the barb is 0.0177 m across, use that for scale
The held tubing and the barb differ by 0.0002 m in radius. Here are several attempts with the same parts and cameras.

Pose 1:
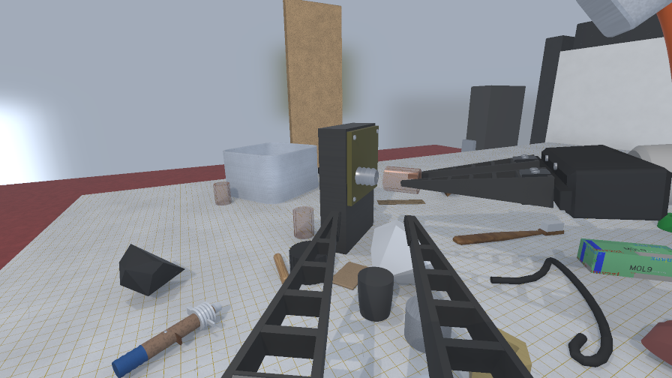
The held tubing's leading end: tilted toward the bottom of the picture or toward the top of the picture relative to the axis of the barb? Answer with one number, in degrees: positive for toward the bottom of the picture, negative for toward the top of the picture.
0
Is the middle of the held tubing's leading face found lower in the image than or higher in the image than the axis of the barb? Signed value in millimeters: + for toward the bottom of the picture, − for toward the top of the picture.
0.0
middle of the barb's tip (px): [376, 177]
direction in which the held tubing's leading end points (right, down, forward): [-0.91, -0.10, 0.41]

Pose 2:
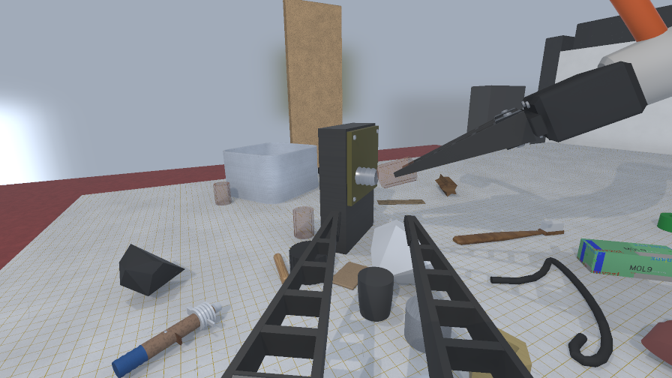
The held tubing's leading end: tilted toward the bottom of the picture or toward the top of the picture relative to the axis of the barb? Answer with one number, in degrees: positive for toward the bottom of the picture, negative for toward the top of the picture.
19
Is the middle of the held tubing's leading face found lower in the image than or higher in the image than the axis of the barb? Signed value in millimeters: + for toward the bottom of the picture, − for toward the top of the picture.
-1.2
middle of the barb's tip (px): [376, 177]
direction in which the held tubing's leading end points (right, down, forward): [-0.84, 0.23, 0.49]

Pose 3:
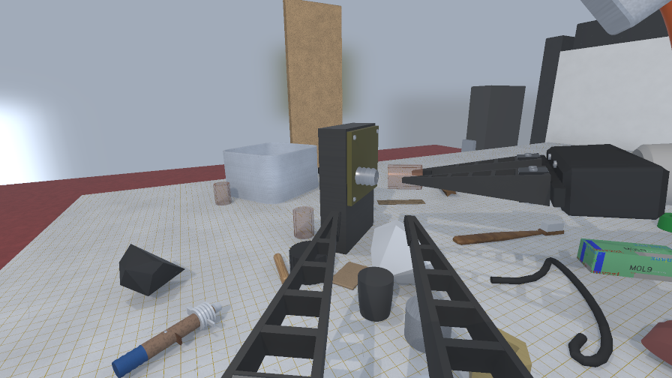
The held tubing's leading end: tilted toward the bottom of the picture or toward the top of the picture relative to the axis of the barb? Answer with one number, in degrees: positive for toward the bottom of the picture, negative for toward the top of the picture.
5
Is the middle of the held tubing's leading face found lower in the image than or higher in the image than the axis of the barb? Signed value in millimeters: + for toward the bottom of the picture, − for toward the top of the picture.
-1.6
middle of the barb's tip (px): [376, 177]
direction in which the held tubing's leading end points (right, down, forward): [-0.98, -0.02, 0.17]

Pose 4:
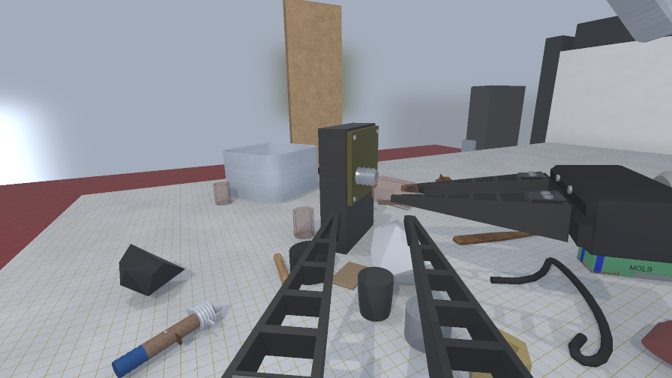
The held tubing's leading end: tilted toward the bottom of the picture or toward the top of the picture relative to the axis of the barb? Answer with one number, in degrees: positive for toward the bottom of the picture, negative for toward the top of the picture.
-6
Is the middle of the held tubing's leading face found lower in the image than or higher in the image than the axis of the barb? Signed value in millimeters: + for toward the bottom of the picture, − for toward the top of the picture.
10.1
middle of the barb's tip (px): [376, 177]
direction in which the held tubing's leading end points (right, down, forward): [-0.69, -0.18, 0.70]

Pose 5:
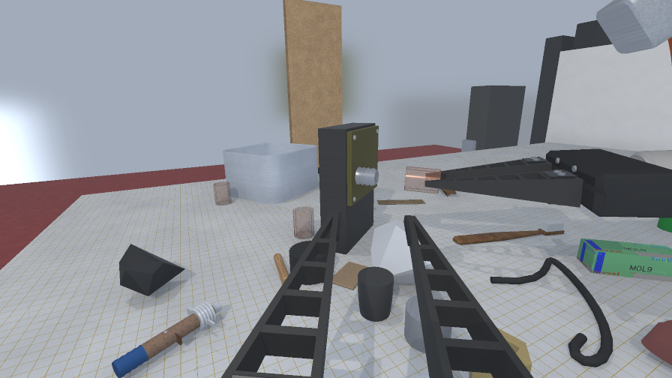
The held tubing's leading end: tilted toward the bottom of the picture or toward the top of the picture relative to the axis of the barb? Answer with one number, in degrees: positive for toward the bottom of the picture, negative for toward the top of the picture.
0
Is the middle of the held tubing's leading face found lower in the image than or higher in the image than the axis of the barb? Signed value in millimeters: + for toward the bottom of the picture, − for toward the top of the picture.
-1.7
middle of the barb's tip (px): [376, 177]
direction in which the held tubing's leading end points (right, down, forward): [-0.96, -0.10, 0.27]

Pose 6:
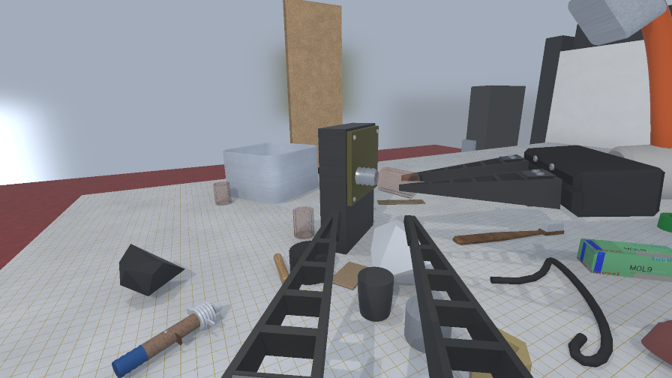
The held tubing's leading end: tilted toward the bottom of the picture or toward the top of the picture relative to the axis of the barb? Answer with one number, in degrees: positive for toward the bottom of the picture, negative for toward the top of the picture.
-6
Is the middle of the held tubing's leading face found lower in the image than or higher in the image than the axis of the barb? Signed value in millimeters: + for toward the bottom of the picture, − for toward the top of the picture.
0.7
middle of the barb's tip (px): [376, 177]
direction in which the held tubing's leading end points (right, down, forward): [-0.72, -0.20, 0.66]

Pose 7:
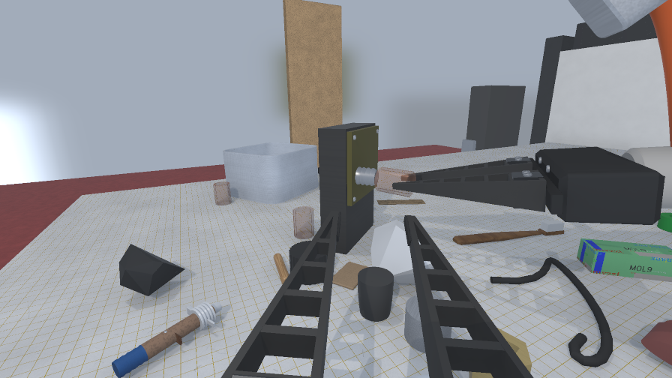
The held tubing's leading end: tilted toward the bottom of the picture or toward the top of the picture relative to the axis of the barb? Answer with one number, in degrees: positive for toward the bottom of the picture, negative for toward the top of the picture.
-4
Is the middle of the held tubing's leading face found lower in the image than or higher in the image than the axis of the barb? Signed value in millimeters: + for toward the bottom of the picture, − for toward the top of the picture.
1.3
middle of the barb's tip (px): [376, 177]
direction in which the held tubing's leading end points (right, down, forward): [-0.81, -0.16, 0.57]

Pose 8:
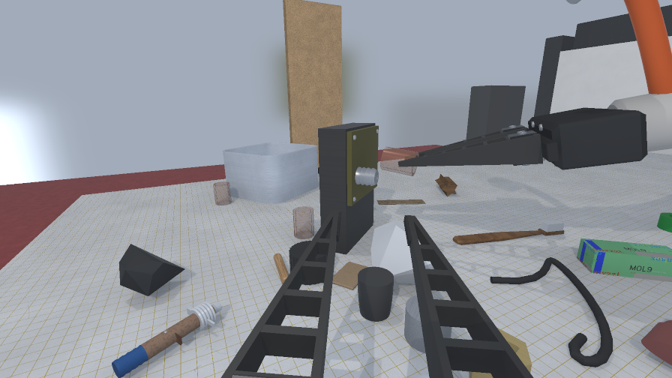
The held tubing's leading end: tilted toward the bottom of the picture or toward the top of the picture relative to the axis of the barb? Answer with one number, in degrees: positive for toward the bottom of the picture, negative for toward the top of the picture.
-7
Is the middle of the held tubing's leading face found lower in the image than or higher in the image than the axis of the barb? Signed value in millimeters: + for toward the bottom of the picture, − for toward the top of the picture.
-19.2
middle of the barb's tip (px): [376, 177]
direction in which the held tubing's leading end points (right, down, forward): [-0.89, -0.22, 0.41]
